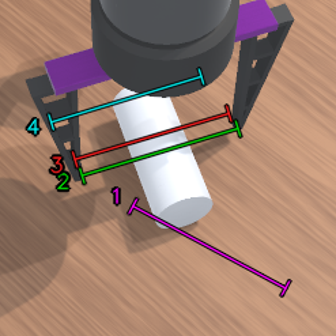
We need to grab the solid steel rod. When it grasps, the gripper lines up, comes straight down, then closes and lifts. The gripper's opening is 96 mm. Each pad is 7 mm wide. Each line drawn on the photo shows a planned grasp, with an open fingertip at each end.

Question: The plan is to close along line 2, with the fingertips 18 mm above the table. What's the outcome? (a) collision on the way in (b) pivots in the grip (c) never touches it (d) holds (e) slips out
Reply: d
